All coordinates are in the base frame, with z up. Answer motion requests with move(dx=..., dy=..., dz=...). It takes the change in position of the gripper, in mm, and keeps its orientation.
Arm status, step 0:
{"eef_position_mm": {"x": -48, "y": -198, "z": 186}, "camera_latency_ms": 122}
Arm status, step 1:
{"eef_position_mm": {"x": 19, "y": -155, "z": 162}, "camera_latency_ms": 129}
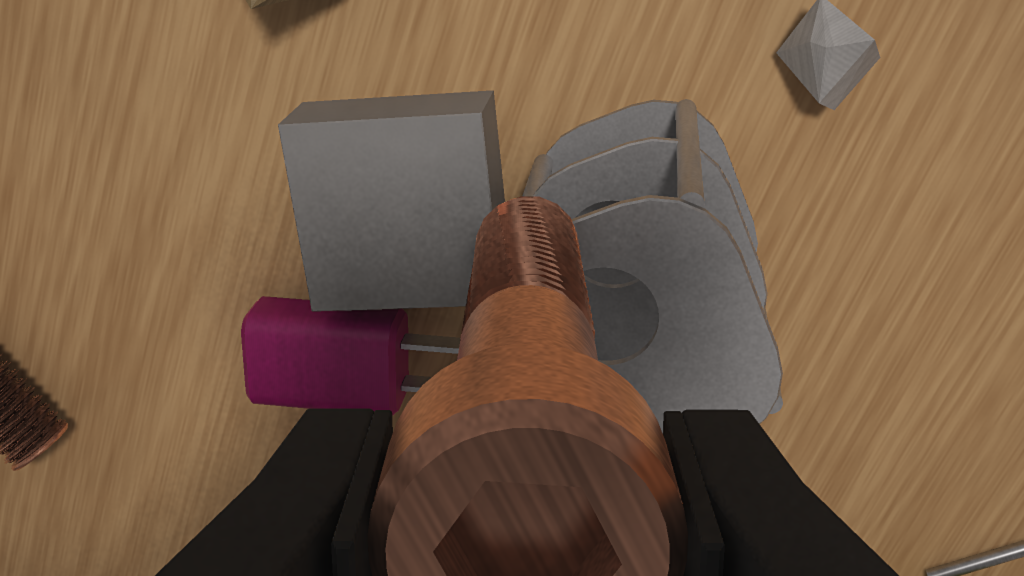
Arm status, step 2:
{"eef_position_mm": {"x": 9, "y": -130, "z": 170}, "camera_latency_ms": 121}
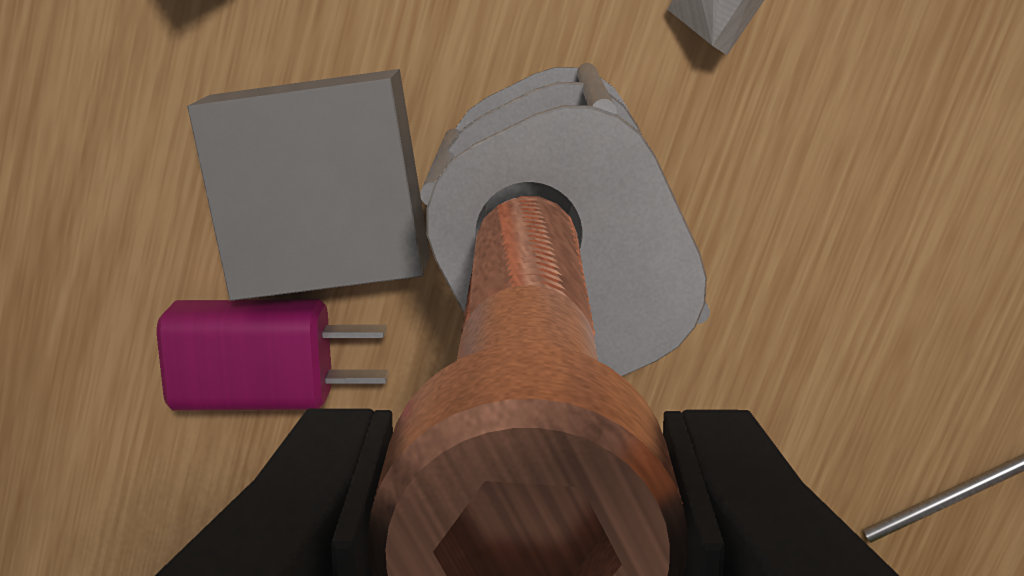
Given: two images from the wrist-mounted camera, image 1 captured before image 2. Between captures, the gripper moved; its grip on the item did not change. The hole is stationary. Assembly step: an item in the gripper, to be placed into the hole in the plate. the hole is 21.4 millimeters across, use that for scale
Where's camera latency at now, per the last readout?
121 ms
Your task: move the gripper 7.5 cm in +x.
move(dx=75, dy=0, dz=0)
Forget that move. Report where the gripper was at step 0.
{"x": -48, "y": -198, "z": 186}
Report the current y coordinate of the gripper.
-130
